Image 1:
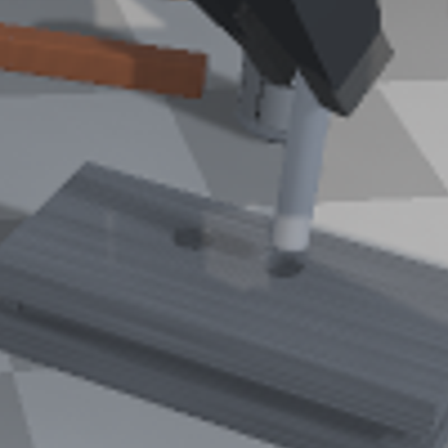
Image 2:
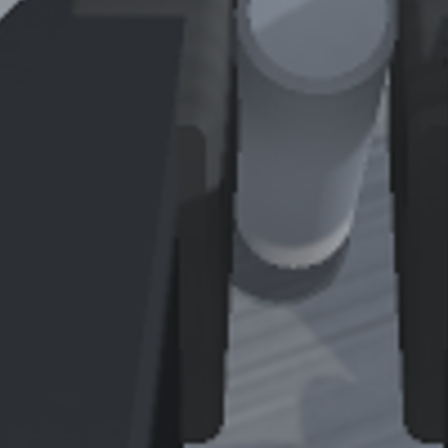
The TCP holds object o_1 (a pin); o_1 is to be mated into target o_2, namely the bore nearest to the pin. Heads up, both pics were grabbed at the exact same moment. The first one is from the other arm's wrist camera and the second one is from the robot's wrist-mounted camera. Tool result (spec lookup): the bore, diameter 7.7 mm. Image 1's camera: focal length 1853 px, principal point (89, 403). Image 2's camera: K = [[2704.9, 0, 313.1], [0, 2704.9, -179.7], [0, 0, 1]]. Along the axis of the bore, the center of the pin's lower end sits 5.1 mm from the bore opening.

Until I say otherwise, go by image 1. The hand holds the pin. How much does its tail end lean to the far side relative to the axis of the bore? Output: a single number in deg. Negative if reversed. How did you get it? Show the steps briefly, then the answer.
If it were straight, the pin would be seen about 59° from end-on
It's seen about 56° from end-on
Its tail end leans 59 - 56 = 3° to the near side, so its leading end points to the far side
=> -3

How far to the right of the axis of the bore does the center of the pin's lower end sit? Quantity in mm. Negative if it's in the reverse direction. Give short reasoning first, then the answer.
Leading end at (289, 242), bore at (280, 264)
Gap along the axis ≈ 5.1 mm
Pushed straight in, it lands at (286, 266)
Its miss has a component of 5.7 px right
Scale that way ≈ 5.47 px/mm
Offset = 5.7 / 5.47 = 1.0 mm
=> 1.0

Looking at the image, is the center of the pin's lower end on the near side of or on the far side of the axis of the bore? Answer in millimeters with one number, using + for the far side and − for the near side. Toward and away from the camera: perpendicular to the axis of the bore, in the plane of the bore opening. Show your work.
Leading end at (289, 242), bore at (280, 264)
Gap along the axis ≈ 5.1 mm
Pushed straight in, it lands at (286, 266)
Its miss has a component of 0.9 px to the near side
Scale that way ≈ 2.91 px/mm
Offset = 0.9 / 2.91 = 0.3 mm
=> -0.3
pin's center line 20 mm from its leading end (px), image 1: (304, 148)
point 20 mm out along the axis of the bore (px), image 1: (295, 170)
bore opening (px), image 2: (276, 234)
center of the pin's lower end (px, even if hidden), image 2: (293, 210)
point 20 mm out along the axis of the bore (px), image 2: (272, 156)
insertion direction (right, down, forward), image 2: [0.00, 0.35, 0.94]
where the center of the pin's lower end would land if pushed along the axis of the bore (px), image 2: (294, 228)
